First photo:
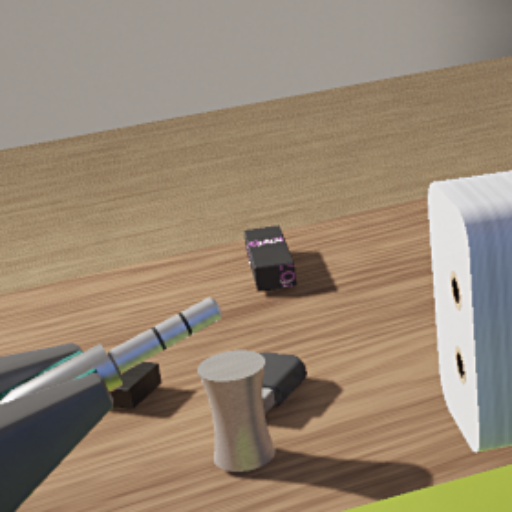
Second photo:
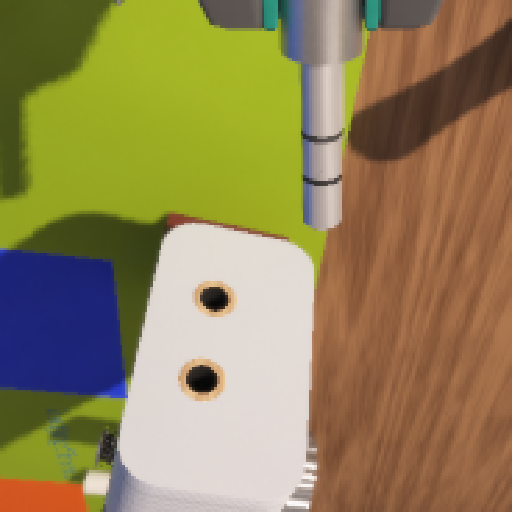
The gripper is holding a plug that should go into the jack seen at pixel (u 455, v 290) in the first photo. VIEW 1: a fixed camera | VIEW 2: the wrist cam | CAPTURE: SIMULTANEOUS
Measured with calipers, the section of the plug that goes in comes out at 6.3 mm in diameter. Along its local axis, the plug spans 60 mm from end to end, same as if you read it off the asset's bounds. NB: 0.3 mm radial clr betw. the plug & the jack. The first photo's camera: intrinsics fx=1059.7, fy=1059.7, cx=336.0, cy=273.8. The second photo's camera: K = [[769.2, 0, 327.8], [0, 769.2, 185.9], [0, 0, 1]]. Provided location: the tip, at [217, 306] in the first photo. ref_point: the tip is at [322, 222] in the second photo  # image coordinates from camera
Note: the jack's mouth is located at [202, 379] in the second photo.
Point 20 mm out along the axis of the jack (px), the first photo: [378, 302]
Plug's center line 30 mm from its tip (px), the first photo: [111, 364]
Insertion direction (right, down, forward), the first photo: [0.98, -0.15, 0.12]
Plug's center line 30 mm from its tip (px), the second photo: [321, 48]
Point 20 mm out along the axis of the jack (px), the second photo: [219, 330]
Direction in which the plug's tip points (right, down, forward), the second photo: [0.00, 0.84, 0.54]
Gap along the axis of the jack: 59 mm
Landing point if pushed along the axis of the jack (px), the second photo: [245, 393]
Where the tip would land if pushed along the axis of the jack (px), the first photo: [445, 271]
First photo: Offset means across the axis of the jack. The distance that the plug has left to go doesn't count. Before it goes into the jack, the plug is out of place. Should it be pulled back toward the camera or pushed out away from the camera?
Pulled back
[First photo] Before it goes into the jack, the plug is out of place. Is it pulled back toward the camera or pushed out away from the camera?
Pushed out
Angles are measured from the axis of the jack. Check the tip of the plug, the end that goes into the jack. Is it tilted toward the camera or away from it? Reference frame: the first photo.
Away from it
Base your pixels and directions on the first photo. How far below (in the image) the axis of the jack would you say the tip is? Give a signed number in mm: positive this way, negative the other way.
-5
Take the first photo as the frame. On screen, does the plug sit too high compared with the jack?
Yes
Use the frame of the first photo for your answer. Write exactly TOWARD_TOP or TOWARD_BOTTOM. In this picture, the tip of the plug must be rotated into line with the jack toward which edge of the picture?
TOWARD_BOTTOM
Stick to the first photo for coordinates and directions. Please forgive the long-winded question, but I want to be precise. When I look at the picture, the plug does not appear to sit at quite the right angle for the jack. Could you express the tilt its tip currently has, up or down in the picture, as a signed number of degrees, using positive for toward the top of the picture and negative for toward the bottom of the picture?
+19.4°
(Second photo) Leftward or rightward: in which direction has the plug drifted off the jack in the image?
Rightward
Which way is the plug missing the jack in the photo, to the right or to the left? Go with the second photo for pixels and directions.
It's missing it to the right.
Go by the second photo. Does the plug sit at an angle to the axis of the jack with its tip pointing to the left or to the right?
Right
